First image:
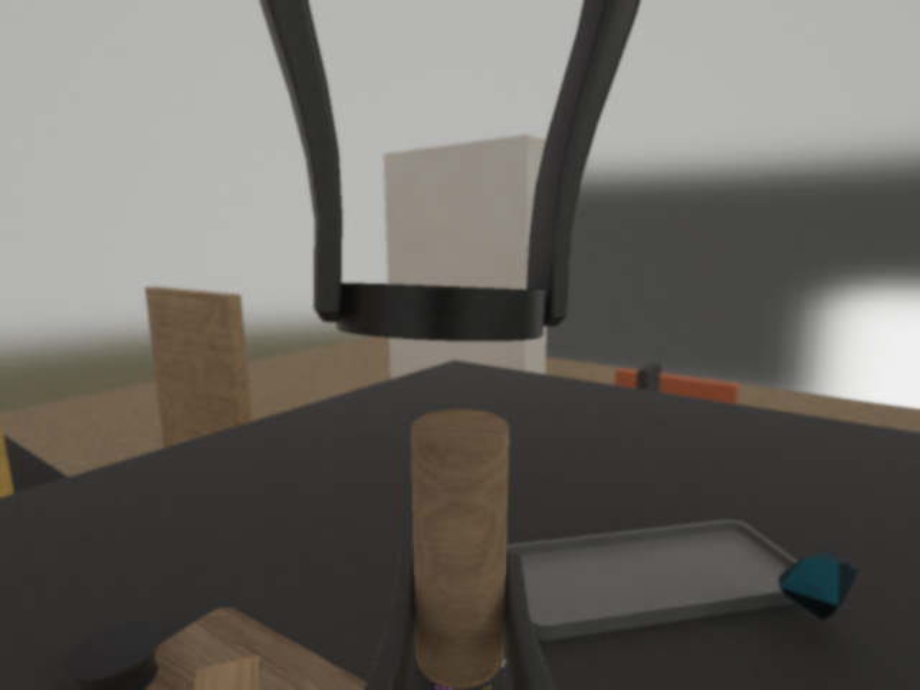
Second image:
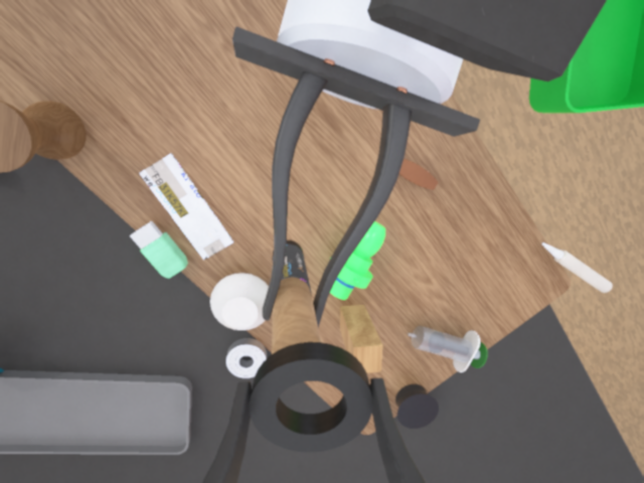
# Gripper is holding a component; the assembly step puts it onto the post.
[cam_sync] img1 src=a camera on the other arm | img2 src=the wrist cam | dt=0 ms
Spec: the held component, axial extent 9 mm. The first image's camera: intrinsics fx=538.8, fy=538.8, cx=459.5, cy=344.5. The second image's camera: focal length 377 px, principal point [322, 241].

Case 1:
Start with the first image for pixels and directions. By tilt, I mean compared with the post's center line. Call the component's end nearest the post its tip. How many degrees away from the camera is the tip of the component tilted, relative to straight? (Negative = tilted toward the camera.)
-7°

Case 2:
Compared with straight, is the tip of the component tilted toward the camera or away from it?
The tip is tilted 7° toward the camera.

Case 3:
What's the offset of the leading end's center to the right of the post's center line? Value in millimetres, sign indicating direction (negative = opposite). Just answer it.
-3.8
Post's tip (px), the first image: [460, 426]
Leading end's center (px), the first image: [440, 331]
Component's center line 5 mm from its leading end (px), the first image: [441, 305]
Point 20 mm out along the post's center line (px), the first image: [460, 329]
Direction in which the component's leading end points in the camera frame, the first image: [-0.04, 0.99, 0.10]
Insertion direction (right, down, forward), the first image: [0.00, 0.97, 0.23]
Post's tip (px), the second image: [297, 353]
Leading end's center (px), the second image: [311, 388]
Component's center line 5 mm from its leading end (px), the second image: [311, 400]
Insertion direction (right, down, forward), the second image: [-0.12, -0.29, 0.95]
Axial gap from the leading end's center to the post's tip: 19.6 mm
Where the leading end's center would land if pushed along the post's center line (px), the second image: [306, 355]
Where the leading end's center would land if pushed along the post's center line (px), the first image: [441, 426]

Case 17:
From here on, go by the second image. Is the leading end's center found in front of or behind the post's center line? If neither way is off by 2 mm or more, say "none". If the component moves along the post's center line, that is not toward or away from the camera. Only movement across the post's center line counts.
none

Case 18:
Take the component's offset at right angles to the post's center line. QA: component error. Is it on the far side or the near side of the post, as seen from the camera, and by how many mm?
Far side, 1.4 mm
